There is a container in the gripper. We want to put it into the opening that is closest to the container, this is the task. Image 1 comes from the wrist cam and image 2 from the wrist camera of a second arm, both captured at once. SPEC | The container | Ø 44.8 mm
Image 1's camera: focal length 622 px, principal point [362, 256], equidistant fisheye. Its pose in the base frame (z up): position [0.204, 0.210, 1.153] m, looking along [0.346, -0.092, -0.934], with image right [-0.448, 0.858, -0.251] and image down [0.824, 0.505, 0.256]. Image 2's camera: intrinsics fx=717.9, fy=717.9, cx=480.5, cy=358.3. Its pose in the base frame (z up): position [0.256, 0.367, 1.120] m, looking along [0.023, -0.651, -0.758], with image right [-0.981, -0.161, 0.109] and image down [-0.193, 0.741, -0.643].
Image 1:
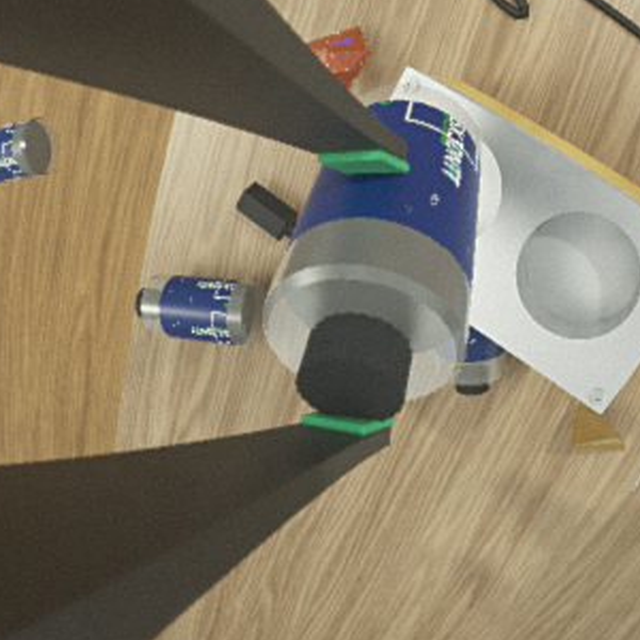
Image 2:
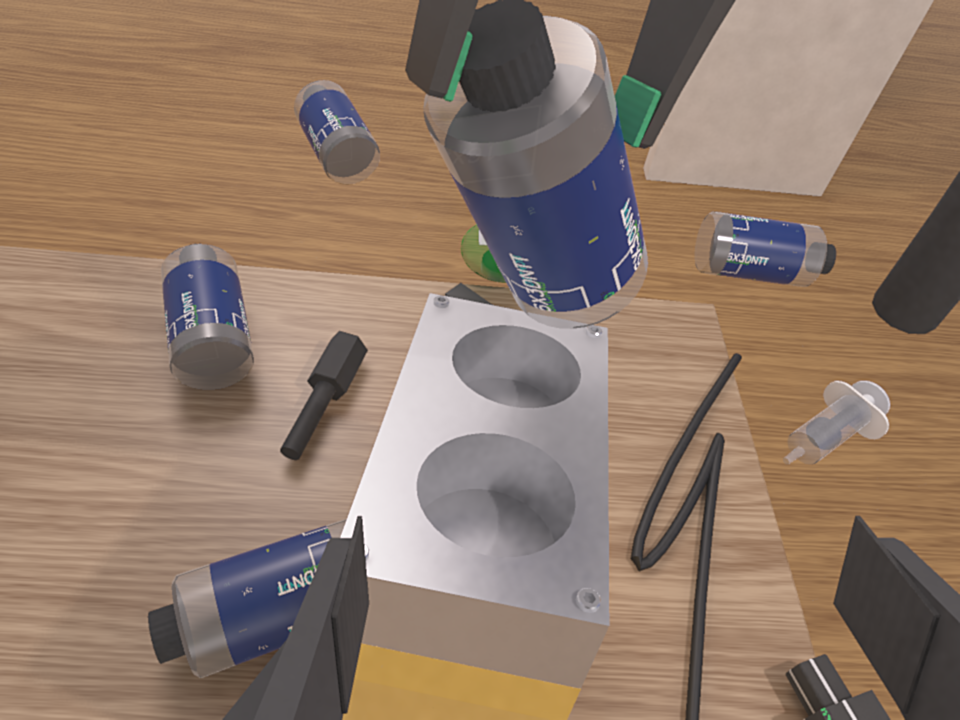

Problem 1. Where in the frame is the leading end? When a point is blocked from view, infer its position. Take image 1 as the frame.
[409, 145]
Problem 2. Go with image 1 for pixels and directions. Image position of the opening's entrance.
[440, 186]
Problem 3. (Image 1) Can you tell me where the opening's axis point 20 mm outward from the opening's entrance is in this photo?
[422, 189]
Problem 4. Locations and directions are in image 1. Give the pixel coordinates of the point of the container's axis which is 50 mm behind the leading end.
[383, 252]
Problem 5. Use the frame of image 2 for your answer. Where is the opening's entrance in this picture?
[516, 363]
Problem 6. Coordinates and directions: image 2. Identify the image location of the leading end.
[578, 272]
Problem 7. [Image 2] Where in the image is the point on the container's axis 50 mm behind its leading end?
[541, 167]
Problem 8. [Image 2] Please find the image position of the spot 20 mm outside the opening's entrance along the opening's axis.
[526, 317]
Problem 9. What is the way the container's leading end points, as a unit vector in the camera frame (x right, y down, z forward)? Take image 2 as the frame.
[0.31, 0.47, 0.83]
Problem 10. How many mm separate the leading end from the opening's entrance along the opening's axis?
37.4 mm
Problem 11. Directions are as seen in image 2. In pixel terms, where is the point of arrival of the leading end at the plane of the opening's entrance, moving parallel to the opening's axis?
[555, 361]
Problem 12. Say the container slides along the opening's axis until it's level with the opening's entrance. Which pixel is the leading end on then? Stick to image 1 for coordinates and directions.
[445, 147]
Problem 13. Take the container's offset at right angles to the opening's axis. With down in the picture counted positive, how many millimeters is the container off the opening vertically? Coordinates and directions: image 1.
-14.5 mm
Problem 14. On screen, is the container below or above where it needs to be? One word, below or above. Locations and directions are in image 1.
above
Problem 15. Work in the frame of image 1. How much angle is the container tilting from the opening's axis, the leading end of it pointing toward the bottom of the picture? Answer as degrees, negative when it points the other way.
-33
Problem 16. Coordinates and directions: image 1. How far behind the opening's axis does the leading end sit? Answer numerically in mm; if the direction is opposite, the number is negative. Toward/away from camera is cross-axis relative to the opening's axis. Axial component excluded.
-2.7
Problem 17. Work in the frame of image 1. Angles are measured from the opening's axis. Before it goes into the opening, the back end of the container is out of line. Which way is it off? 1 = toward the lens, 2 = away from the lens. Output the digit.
1
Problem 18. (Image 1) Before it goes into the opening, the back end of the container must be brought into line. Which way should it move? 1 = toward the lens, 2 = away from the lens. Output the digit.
2
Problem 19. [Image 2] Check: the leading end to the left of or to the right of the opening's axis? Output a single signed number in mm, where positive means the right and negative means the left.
+13.1
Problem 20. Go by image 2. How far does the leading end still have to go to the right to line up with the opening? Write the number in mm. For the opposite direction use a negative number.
-13.1
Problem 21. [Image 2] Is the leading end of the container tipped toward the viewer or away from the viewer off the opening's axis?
away
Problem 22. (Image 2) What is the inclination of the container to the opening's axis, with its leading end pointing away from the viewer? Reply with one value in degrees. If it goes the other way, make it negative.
+28
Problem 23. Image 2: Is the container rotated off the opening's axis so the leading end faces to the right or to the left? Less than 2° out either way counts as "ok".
right
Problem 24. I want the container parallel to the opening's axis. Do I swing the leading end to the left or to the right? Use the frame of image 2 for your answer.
left
